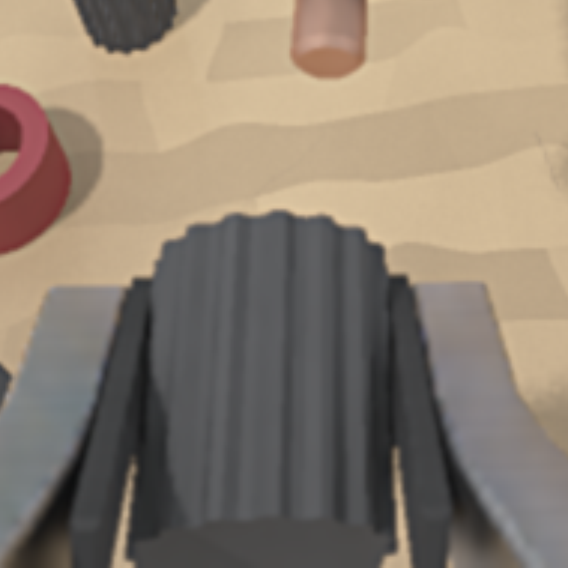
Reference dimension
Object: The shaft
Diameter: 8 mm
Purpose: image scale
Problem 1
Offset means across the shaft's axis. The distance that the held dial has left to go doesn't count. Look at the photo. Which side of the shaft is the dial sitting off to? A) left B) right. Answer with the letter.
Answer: A

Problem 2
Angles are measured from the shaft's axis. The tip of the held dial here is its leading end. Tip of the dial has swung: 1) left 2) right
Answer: 1

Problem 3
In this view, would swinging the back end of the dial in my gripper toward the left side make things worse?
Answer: No
